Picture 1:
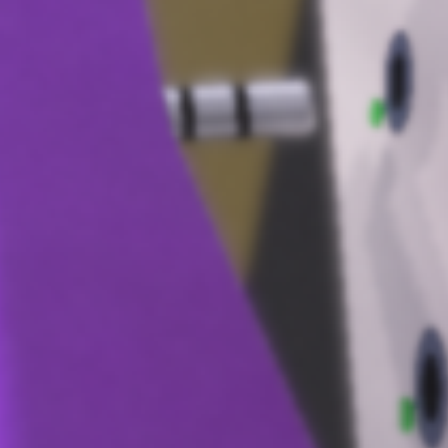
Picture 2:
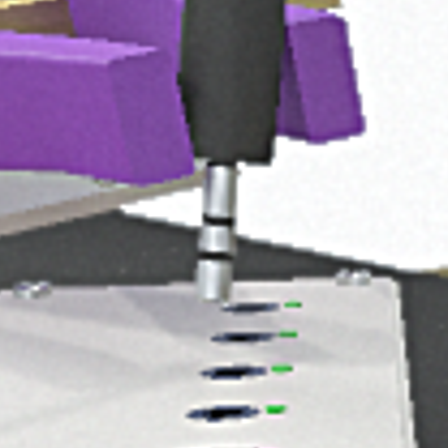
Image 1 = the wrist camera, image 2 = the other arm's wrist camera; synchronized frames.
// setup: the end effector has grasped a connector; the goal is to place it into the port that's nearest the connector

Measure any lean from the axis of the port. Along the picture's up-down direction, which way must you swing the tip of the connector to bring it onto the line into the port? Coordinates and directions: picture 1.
Downward
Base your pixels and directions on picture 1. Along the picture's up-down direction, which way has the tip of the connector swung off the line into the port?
Upward
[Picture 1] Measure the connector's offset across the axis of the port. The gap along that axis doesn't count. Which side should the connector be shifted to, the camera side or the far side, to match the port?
The far side, 3.2 mm.
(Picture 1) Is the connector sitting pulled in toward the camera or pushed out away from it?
Pulled in toward the camera, 3.2 mm.
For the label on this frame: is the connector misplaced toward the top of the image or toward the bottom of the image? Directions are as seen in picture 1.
Bottom
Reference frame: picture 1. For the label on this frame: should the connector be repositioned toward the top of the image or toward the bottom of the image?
Top
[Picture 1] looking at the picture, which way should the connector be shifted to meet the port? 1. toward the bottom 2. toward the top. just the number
2
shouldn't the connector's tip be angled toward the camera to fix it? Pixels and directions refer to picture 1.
no
